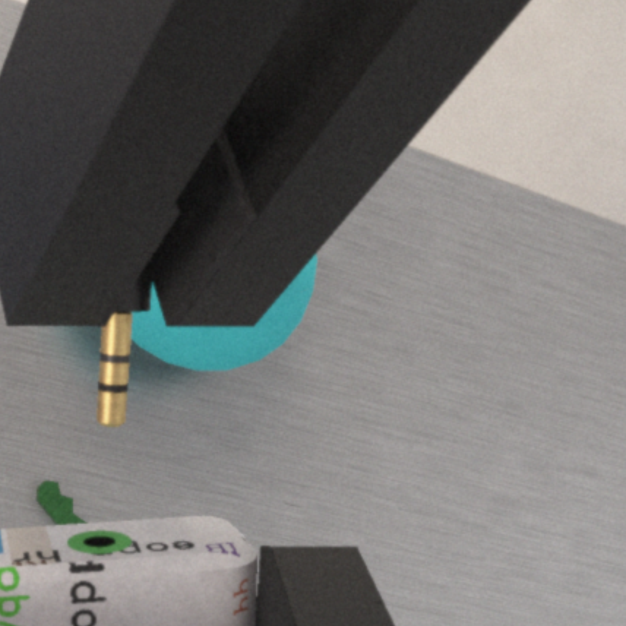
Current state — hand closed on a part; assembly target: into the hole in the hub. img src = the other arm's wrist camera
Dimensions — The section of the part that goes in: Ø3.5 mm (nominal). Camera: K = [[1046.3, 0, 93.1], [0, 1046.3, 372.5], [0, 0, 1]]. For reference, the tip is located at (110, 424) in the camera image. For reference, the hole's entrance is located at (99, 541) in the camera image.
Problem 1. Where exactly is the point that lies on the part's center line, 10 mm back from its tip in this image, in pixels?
(115, 341)
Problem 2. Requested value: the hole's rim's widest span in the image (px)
33
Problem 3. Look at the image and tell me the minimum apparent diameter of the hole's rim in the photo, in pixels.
12
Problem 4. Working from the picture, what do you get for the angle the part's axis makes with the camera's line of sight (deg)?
78
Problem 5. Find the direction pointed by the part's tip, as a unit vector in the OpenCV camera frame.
[-0.06, 0.98, 0.16]
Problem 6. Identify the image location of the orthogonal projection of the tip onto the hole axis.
(96, 421)
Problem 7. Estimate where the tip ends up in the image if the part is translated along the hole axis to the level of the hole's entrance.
(112, 547)
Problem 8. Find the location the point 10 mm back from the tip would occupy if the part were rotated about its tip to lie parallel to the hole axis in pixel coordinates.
(109, 342)
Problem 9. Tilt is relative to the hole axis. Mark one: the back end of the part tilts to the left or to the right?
right
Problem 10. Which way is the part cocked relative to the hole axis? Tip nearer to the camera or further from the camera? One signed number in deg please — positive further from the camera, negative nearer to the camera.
-2
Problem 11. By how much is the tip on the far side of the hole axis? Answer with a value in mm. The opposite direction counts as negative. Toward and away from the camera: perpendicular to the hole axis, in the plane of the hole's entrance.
-2.1
